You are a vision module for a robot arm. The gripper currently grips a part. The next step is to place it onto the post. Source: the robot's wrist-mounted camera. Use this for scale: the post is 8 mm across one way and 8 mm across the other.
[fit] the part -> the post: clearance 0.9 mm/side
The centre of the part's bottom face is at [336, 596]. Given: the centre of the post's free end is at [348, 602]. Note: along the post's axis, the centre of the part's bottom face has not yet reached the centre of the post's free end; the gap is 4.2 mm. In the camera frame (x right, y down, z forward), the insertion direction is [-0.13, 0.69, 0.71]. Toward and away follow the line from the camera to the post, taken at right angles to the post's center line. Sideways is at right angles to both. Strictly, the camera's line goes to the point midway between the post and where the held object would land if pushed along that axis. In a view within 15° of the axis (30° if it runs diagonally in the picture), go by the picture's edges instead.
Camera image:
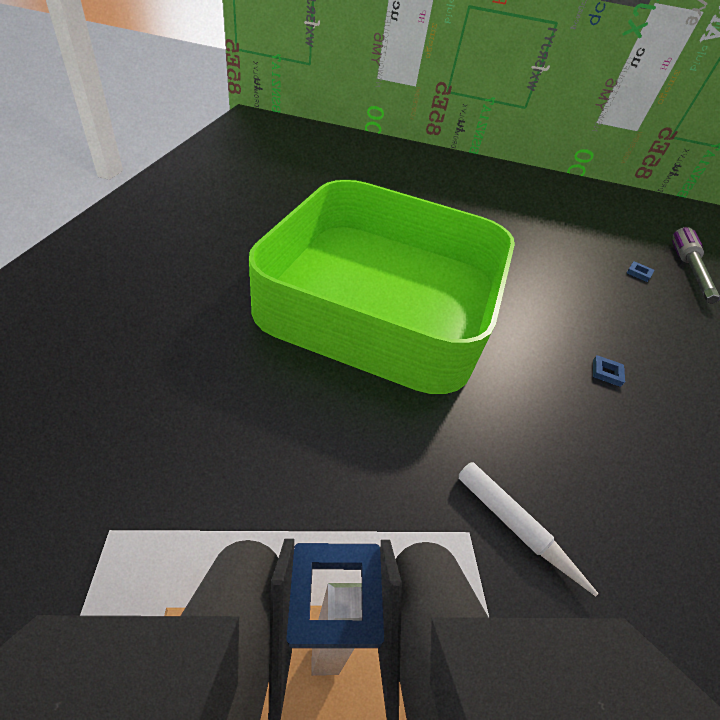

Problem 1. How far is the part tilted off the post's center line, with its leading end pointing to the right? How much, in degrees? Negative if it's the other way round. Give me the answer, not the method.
4.5
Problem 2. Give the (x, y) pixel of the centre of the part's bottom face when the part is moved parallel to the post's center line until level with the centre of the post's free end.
[334, 602]
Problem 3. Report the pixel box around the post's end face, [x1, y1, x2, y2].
[334, 587, 362, 618]
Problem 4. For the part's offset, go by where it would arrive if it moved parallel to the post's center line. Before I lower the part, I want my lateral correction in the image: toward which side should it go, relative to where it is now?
The right.
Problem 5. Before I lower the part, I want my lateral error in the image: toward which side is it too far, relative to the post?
The left.
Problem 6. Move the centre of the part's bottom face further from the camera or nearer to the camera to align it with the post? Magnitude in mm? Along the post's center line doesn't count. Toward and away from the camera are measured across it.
further, 1 mm
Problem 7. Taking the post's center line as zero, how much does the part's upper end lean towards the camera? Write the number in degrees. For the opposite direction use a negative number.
3.3
